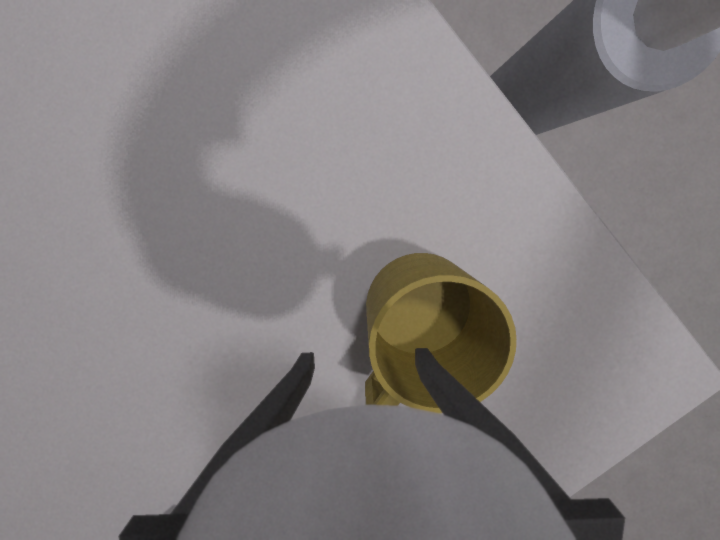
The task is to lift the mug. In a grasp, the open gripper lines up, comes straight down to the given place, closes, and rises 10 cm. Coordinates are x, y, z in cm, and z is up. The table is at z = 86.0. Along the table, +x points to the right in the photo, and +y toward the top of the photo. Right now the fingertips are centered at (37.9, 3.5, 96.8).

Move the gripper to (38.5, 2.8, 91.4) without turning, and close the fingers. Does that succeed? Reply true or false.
true

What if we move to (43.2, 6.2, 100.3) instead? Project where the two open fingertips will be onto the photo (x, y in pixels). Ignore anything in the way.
(441, 336) and (572, 331)

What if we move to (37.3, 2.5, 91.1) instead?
(316, 335) and (391, 332)

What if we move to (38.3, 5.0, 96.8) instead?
(321, 332) and (423, 328)

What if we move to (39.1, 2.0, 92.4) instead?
(343, 350) and (423, 347)

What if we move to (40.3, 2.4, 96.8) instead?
(362, 381) and (461, 377)

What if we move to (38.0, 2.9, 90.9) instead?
(326, 328) and (401, 325)

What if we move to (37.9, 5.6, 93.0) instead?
(320, 297) and (405, 294)
